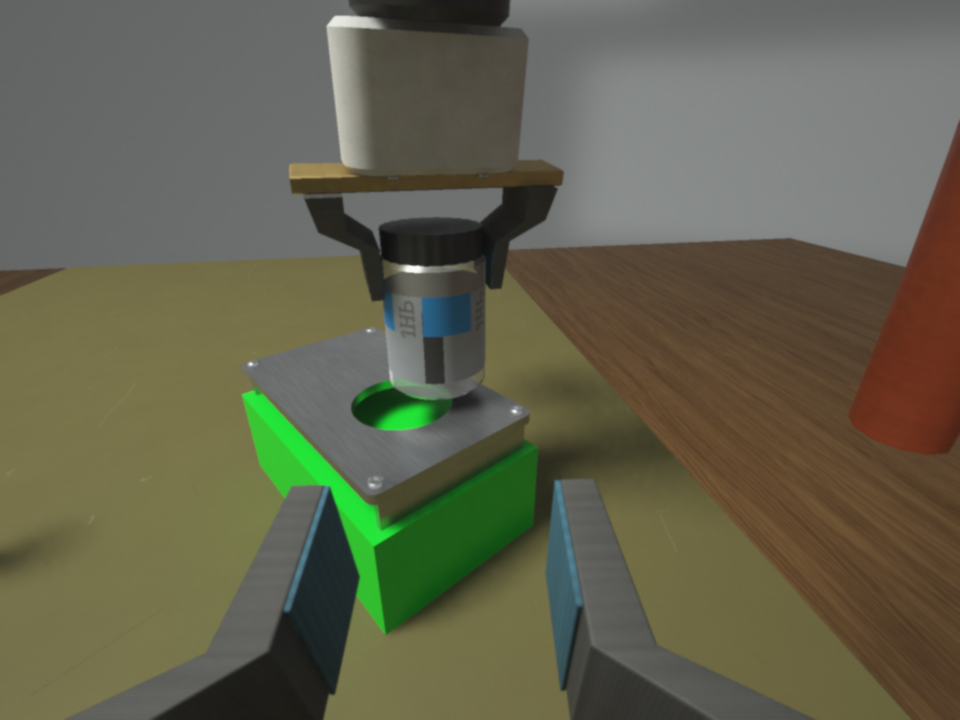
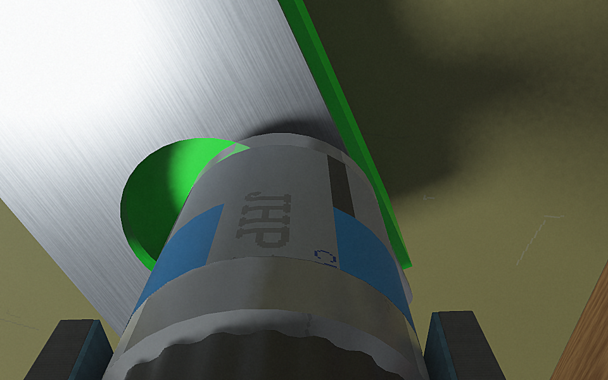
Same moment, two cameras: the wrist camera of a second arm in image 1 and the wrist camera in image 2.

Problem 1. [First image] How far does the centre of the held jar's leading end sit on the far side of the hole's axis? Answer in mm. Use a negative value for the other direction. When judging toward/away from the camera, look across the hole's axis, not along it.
8.1

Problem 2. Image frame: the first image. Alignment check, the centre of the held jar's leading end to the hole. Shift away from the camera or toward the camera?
toward
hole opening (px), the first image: (402, 401)
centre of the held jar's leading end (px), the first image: (438, 378)
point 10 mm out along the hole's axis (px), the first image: (401, 382)
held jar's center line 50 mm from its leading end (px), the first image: (433, 277)
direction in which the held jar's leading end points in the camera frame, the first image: [0.00, 0.90, 0.43]
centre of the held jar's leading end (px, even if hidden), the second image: (283, 219)
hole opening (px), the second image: (213, 223)
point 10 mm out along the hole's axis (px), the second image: (206, 245)
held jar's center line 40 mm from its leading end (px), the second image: (274, 342)
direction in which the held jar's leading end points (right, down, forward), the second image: [0.00, -0.45, 0.89]
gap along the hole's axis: 6.9 mm
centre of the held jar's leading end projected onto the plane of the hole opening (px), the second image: (284, 205)
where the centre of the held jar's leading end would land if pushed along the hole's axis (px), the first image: (438, 390)

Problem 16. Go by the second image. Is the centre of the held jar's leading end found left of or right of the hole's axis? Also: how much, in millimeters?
right, 16.8 mm
